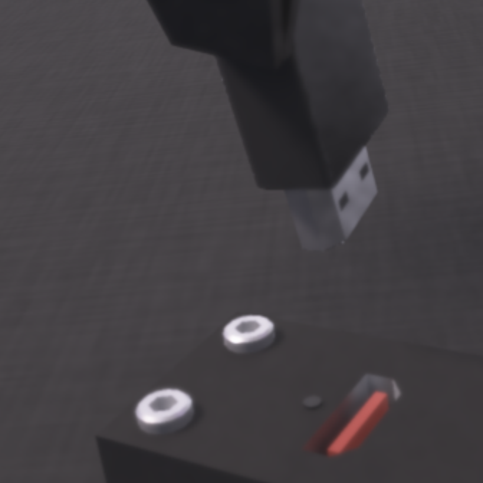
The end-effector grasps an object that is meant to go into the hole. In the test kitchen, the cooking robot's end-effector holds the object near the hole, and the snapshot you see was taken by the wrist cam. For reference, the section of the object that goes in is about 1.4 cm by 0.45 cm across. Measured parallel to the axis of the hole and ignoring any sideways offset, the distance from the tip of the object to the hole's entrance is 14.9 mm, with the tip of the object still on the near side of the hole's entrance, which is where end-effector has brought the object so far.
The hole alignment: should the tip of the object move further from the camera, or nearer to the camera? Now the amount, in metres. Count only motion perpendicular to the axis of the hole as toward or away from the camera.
0.0178 m nearer
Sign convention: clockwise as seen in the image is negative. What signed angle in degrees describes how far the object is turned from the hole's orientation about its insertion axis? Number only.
3.2
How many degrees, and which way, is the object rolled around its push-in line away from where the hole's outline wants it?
3.2° counterclockwise.
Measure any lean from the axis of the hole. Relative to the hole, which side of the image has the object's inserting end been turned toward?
Right
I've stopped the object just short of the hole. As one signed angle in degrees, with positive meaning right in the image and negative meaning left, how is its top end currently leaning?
-7.8°
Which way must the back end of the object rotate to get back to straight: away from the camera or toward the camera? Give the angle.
Away from the camera, 7.6°
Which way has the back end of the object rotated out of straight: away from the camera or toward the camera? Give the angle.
Toward the camera, 7.6°
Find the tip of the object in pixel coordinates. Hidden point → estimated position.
(345, 216)
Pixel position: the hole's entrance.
(357, 414)
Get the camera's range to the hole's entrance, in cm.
11.5 cm
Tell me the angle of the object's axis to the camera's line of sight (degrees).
59.0
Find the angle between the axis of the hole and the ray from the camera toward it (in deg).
55.9
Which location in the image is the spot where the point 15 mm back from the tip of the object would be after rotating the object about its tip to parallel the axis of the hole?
(330, 93)
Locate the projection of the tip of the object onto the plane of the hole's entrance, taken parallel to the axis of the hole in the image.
(358, 329)
